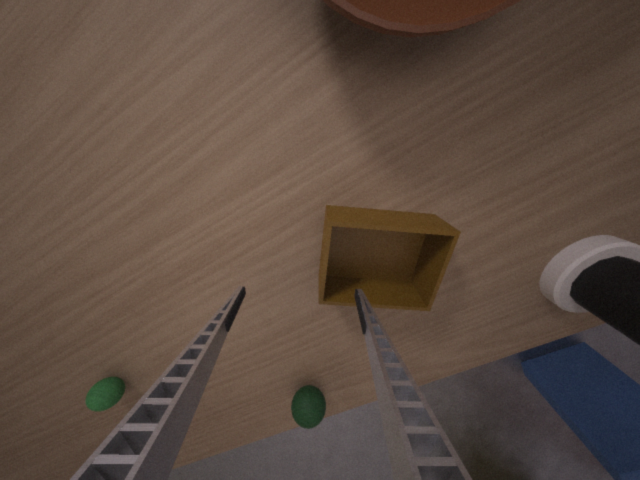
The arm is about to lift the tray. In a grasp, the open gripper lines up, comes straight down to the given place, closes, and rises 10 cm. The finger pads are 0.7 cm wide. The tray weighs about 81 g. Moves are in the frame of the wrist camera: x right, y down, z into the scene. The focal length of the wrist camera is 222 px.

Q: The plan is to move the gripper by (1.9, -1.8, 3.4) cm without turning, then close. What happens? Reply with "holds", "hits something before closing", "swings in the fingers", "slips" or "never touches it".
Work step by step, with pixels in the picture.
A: Open fingertips: (278, 261) and (369, 263)
Their height above the table: 3.5 cm
Way in: clear.
The fingers overlap it by 1.0 cm from their tips.
Width at the pads: 0.3 cm
Once gripped, the pads press on it head-on.
Weight: about 81 g
Center of mass: (376, 255), 5.3 cm horizontally from the middle of where it's gripped
The pads can hold that.
Answer: holds
